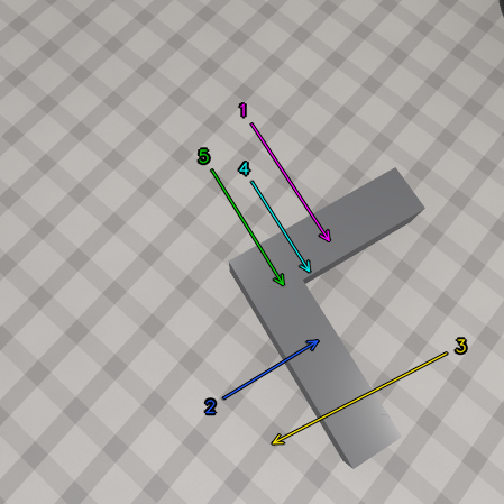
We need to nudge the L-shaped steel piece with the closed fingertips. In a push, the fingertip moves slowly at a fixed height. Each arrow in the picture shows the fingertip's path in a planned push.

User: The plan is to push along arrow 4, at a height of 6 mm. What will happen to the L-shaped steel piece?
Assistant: It slides along with almost no turn.
